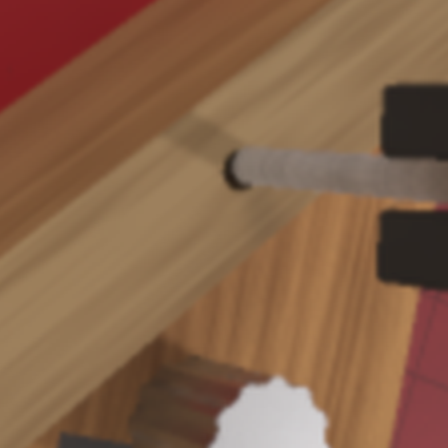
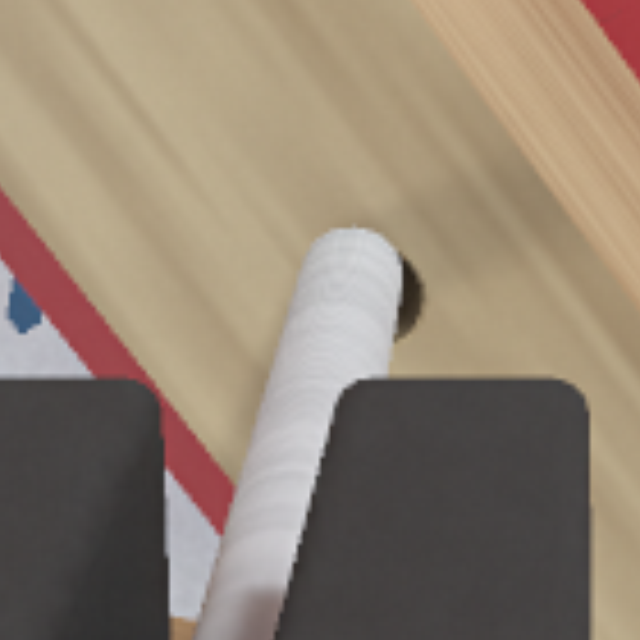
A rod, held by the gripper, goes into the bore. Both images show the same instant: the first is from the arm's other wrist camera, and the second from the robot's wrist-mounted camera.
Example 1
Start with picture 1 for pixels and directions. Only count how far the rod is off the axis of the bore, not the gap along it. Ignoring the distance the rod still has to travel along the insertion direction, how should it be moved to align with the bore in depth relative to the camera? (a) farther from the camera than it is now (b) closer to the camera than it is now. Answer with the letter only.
b

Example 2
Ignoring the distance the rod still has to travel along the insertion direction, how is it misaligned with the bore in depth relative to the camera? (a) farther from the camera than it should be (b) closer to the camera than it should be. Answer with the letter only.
a

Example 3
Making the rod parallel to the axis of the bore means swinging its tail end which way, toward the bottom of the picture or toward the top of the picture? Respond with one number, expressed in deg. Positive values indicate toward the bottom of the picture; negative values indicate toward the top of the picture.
-1
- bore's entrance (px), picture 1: (239, 170)
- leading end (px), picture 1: (248, 165)
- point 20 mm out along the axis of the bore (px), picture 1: (357, 177)
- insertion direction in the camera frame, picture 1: [-0.47, 0.00, 0.88]
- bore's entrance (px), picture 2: (367, 300)
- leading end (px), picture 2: (351, 276)
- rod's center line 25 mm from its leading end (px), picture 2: (292, 540)
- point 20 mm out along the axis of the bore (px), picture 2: (316, 503)
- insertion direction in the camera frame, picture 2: [0.00, -0.20, 0.98]
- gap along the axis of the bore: 0.2 mm
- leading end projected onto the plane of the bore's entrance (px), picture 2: (352, 274)
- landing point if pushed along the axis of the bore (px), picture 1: (247, 165)
